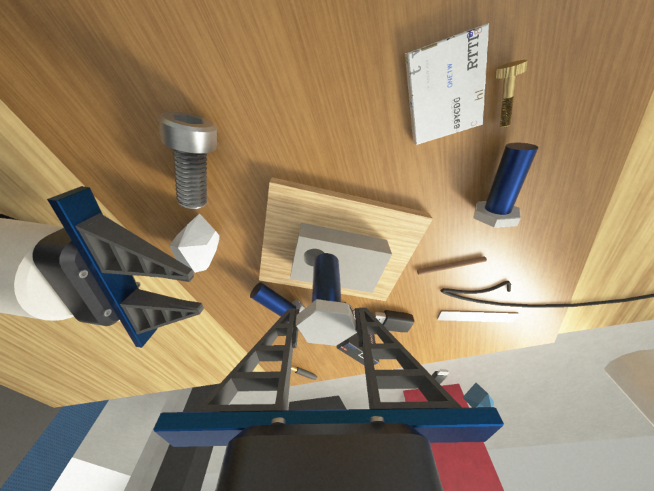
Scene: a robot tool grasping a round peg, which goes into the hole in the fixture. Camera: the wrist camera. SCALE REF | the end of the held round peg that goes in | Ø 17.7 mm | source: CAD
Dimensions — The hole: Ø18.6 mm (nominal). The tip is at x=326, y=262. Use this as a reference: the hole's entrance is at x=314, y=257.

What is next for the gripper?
Shift the round peg 8.7 mm to the left and 12.4 mm away from the viewer. Then guide it straight in.
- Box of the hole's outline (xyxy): [303, 248, 326, 266]
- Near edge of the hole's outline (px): x=314, y=248
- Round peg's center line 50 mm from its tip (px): x=326, y=323
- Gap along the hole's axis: 20.4 mm
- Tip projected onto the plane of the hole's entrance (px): x=326, y=245
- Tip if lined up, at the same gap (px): x=313, y=275
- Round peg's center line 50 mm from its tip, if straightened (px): x=326, y=323
